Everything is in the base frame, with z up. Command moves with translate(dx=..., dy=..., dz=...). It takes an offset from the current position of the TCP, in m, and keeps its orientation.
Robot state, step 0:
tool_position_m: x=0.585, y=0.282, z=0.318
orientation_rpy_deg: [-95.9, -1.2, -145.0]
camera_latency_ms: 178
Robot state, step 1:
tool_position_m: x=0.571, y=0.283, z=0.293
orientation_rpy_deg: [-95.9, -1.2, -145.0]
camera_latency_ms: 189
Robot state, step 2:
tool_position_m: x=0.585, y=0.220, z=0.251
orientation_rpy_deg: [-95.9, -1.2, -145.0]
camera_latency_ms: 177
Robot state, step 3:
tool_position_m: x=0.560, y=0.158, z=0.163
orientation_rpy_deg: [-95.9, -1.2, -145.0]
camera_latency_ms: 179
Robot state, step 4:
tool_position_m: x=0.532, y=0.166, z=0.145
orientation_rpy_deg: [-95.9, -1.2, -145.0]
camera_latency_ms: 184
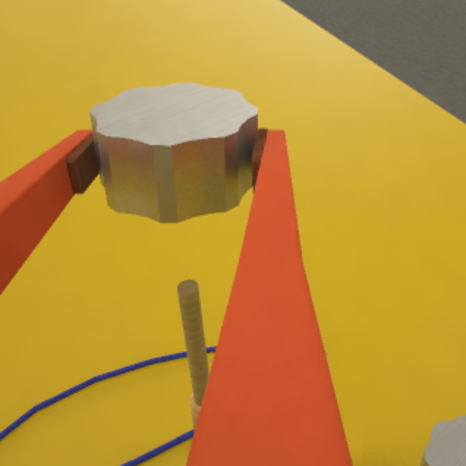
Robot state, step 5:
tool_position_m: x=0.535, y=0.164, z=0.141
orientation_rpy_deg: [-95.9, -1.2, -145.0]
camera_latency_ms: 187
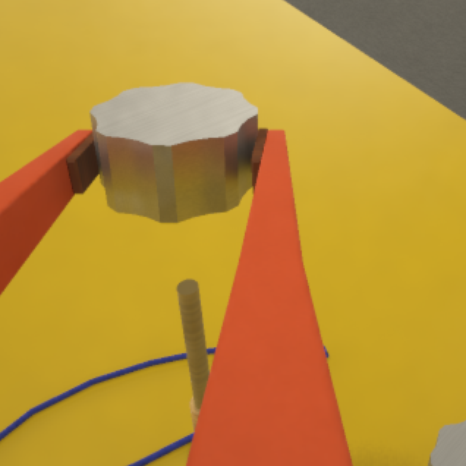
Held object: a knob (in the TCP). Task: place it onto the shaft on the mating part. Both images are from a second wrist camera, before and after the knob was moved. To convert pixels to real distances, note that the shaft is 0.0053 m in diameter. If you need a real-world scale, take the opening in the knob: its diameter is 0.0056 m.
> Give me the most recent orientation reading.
[-95.9, -1.2, -145.0]
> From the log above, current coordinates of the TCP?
x=0.535, y=0.164, z=0.141
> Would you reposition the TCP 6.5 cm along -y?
translate(dx=0.000, dy=-0.065, dz=0.000)
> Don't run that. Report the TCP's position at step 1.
x=0.571, y=0.283, z=0.293
